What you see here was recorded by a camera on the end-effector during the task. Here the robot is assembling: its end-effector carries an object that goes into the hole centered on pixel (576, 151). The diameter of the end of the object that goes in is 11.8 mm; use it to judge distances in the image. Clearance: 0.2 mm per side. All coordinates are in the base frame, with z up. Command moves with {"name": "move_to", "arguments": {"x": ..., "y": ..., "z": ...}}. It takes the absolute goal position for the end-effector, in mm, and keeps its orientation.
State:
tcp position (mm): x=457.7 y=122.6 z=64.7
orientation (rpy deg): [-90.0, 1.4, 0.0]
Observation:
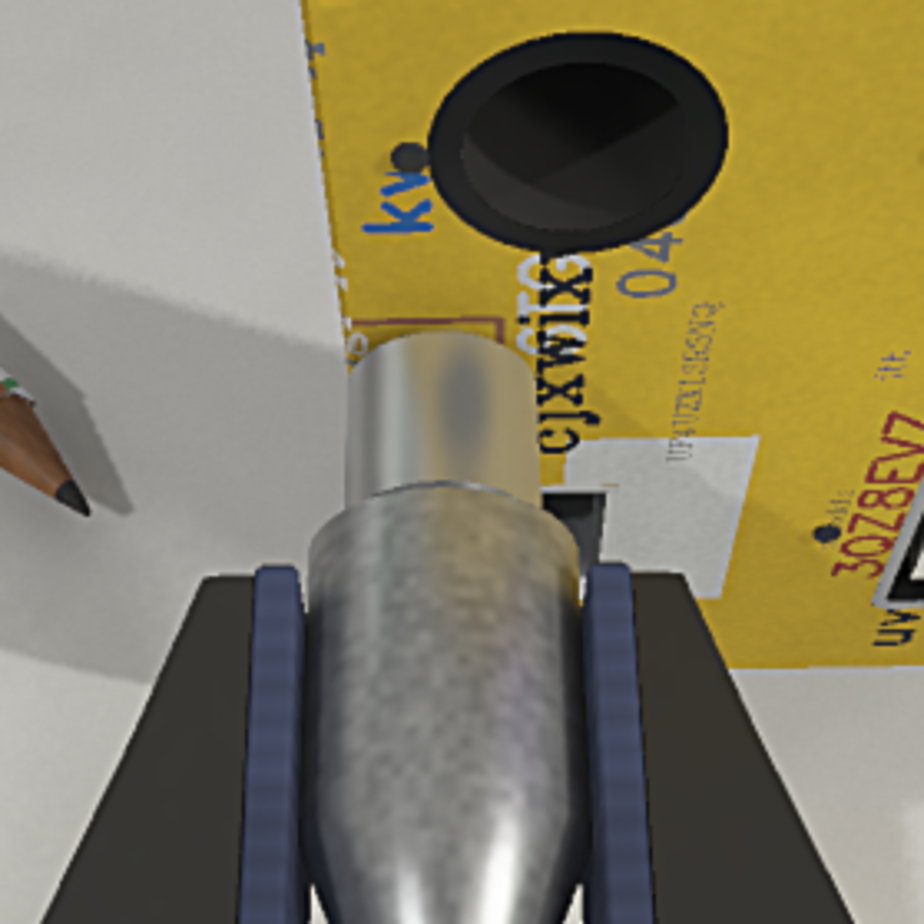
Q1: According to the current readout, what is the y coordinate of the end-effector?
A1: 122.6 mm
